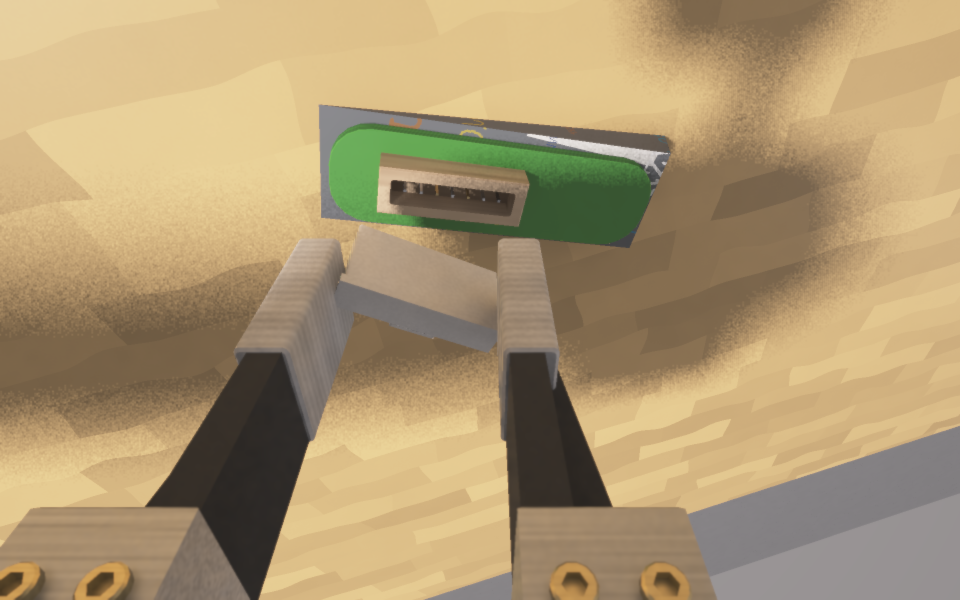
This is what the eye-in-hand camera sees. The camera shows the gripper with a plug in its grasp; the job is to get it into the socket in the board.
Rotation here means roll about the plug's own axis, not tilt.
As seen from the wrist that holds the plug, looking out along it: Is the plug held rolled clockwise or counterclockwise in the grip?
clockwise
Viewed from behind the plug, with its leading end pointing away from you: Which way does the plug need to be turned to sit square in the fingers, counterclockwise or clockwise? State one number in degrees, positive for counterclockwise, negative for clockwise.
25
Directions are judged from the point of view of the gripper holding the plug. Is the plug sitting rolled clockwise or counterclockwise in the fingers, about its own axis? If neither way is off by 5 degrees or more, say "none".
clockwise
